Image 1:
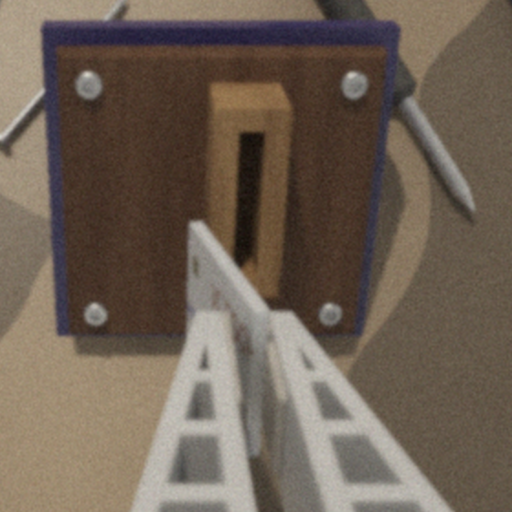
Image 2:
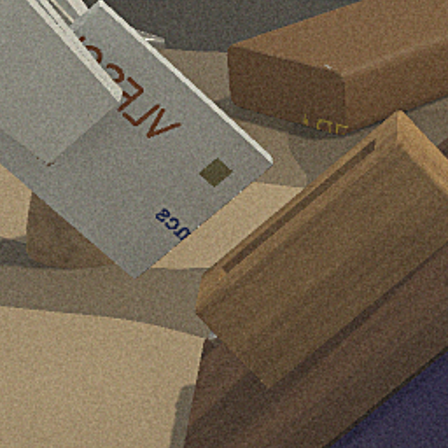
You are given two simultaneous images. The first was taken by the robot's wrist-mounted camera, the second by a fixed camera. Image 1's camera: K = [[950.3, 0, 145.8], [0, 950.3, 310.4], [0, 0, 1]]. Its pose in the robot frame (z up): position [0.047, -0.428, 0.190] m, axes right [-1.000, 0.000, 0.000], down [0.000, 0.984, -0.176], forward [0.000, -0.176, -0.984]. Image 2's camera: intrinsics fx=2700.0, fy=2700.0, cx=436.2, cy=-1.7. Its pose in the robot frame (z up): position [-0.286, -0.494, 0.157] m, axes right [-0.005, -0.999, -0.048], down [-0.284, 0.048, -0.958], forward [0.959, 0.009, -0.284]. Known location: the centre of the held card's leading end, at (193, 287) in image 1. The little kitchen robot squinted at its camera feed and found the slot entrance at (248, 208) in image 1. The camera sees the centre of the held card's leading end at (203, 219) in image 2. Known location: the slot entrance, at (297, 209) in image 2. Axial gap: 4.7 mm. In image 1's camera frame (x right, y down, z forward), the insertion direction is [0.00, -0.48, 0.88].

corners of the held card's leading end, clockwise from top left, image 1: (188, 222), (201, 221), (197, 348), (186, 349)
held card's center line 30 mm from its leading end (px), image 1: (252, 380)
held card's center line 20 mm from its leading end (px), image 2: (96, 123)
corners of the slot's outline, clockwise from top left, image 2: (221, 267), (375, 138), (374, 149), (218, 280)
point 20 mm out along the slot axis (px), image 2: (187, 95)
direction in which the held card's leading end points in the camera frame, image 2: [0.64, 0.64, 0.44]
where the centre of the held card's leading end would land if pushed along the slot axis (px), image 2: (228, 244)
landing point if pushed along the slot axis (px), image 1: (192, 275)

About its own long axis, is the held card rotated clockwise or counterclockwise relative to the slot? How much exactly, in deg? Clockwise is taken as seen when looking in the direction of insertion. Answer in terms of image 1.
0°

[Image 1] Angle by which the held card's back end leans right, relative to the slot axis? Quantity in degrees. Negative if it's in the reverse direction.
14

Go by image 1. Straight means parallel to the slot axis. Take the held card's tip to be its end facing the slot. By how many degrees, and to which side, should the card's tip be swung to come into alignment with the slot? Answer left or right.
14 degrees, right

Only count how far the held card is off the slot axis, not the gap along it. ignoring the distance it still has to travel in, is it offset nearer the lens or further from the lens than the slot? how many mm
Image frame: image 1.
further from the lens, 10.6 mm

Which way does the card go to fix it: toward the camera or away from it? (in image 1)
Toward the camera, 10.6 mm.
